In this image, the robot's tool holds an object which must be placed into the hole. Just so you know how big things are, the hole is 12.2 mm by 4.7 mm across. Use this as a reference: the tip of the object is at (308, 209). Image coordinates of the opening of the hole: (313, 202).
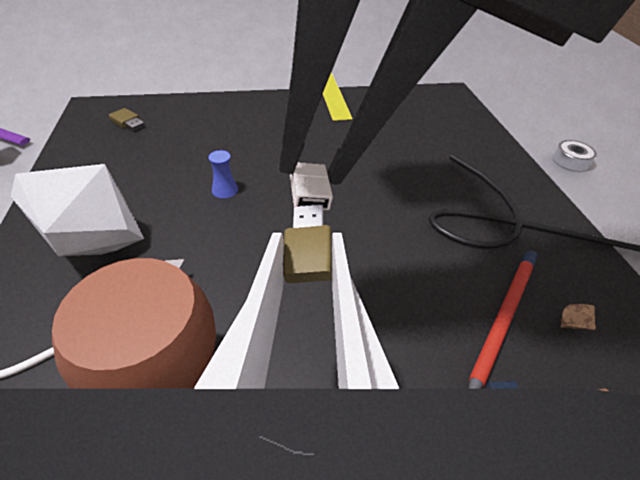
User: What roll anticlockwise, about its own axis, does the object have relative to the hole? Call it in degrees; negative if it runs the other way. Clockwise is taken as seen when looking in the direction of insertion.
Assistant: 19

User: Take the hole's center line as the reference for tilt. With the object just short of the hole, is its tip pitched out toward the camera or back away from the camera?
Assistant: Out toward the camera

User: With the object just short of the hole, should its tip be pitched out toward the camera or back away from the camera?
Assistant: Back away from the camera

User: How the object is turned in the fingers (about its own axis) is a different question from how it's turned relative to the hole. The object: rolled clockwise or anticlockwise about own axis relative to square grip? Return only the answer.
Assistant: Anticlockwise

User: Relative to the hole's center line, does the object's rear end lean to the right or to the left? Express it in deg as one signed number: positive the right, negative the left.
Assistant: -8

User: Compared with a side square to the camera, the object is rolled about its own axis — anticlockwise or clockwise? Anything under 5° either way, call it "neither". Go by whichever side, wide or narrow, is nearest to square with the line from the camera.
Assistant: Anticlockwise

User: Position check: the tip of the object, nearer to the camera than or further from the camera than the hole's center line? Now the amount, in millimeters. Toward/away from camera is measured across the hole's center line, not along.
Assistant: Nearer, 0.7 mm

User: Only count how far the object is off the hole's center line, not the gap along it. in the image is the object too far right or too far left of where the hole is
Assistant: too far left

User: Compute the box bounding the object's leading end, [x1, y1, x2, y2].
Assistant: [293, 204, 323, 213]

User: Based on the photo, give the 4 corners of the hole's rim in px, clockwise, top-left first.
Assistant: (300, 197), (328, 199), (326, 207), (298, 206)

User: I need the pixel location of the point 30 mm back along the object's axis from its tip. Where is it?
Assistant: (307, 269)

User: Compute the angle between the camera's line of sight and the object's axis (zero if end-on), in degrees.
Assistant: 50°

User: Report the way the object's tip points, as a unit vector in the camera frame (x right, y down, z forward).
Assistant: [0.00, -0.82, 0.58]

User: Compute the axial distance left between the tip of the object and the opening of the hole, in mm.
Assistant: 4.1 mm

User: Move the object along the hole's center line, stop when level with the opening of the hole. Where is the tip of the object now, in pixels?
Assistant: (307, 202)

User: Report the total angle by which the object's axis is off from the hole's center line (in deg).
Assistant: 11°
